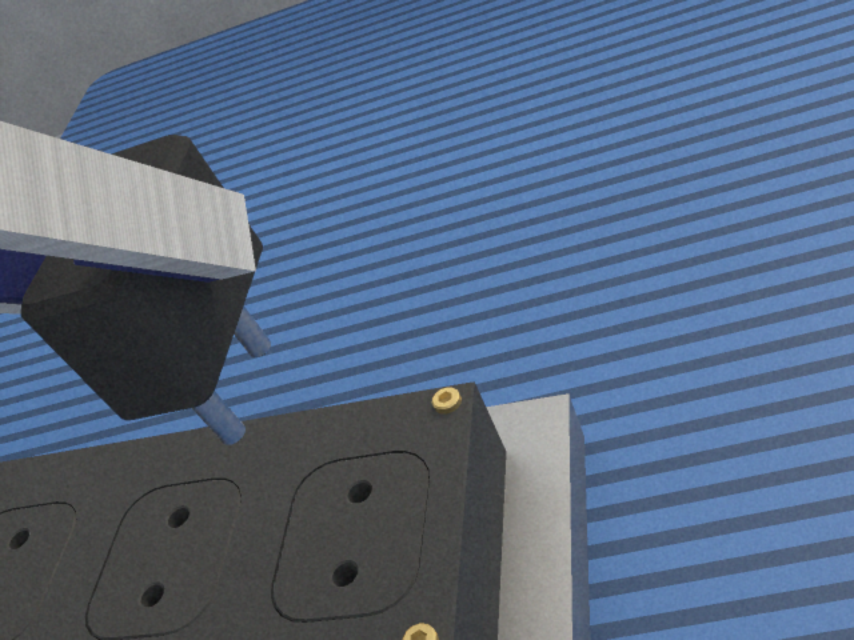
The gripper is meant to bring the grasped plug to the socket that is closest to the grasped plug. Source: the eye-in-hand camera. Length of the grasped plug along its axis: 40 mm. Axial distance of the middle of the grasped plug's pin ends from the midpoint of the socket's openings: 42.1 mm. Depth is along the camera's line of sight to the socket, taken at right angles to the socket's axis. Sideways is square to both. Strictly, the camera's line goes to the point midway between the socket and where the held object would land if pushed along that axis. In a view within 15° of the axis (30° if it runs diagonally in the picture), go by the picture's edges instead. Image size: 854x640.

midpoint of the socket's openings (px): (351, 531)
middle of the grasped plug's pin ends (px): (248, 391)
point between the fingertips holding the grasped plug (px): (152, 258)
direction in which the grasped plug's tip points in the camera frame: [0.39, 0.66, 0.64]
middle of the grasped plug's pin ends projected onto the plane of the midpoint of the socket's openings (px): (346, 531)
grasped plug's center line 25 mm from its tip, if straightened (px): (174, 282)
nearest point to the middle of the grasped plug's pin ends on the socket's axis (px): (255, 390)
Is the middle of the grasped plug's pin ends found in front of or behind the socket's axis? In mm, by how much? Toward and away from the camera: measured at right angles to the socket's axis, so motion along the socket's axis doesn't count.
behind, 0.8 mm
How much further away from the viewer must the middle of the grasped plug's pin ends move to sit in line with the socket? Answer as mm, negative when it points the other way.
-0.8
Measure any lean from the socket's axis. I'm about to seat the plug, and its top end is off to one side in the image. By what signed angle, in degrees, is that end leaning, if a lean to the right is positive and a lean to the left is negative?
-3.6°
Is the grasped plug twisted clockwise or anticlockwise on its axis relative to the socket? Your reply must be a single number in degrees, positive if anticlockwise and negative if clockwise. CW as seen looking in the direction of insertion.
-1.3
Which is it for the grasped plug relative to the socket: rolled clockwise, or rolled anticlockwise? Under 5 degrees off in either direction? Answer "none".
none
